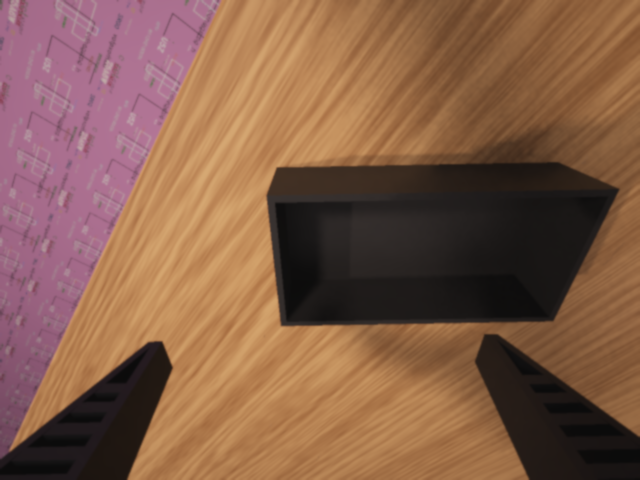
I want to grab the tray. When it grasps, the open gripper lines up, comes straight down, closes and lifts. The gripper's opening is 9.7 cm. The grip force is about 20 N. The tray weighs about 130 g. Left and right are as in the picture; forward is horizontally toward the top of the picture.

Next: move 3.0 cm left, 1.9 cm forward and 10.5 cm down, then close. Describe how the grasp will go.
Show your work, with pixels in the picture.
Open fingertips: [184, 180] and [353, 176]
Their height above the table: 2.3 cm
Way in: a finger hits the tray at [366, 193].
Answer: A finger hits the tray on the way in.
